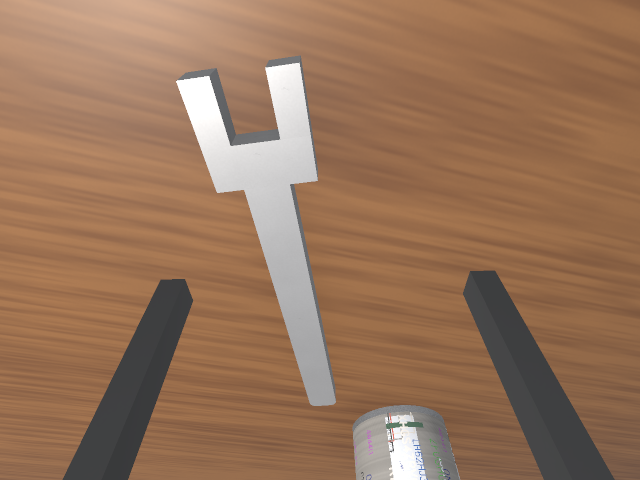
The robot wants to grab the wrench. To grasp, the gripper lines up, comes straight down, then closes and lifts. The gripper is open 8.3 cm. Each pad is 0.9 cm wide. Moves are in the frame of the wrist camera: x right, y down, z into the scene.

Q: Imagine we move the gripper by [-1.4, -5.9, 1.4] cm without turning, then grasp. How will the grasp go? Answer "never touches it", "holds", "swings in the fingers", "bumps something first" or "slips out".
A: swings in the fingers

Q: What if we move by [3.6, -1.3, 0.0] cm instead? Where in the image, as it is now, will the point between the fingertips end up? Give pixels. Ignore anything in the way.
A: [446, 240]

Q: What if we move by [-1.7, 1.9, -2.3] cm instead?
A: [258, 373]
